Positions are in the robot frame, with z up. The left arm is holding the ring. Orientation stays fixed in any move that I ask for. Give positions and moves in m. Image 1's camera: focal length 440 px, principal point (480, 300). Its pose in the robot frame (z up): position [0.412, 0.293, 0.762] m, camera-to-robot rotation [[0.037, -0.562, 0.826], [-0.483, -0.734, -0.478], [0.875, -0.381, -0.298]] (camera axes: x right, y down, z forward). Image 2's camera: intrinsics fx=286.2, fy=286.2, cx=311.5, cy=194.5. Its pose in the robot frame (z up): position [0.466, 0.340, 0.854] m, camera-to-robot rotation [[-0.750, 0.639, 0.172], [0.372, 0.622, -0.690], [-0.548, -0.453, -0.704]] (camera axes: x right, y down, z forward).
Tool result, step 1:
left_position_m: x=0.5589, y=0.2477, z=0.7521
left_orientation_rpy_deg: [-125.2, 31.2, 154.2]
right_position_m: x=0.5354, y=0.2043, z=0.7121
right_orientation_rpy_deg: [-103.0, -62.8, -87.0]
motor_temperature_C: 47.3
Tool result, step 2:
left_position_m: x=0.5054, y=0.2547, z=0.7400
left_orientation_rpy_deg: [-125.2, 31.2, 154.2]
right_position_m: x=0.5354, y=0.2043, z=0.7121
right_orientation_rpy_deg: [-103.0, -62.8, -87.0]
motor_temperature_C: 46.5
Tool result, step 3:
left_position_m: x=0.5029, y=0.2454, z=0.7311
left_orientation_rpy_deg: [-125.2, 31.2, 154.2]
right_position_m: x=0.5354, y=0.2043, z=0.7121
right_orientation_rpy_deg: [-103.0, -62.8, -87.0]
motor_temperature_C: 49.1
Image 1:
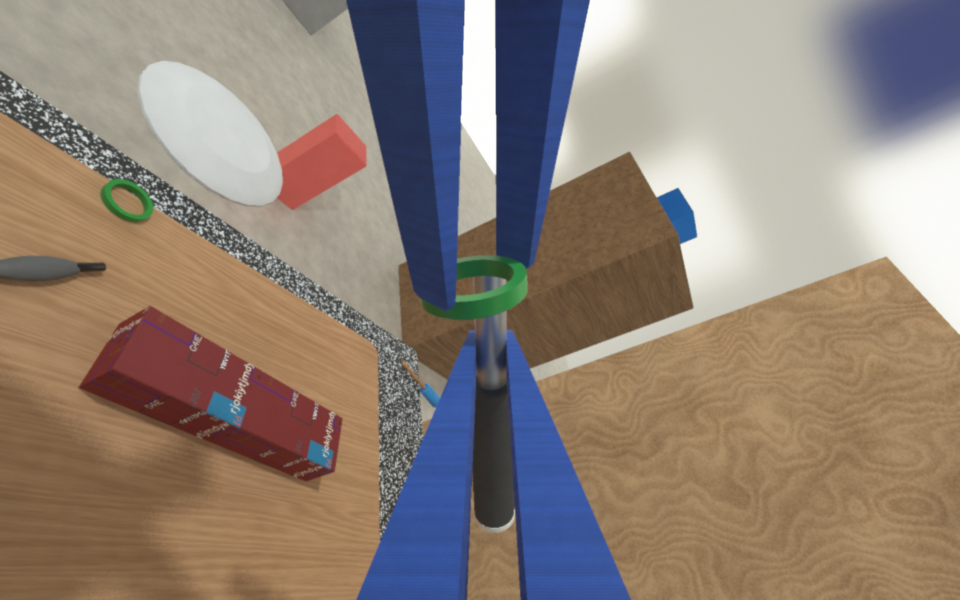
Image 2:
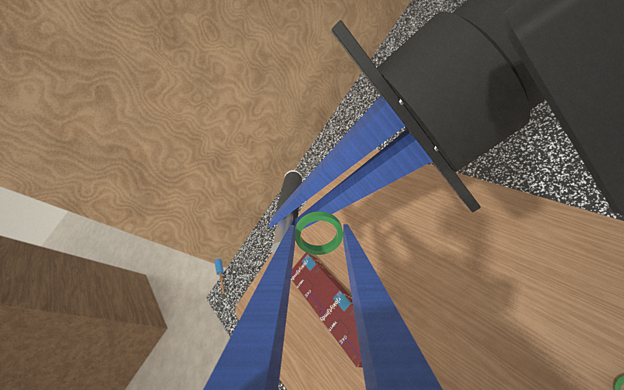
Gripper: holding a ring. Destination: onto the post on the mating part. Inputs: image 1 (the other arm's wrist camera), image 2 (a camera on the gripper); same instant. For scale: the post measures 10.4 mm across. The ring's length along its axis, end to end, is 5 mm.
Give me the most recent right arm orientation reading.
[-103.0, -62.8, -87.0]
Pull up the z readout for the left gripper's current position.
0.7311
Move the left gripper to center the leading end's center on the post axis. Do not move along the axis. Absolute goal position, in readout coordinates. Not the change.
x=0.5305, y=0.2409, z=0.7323
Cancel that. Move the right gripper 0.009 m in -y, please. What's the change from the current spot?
x=0.0000, y=-0.0090, z=0.0000
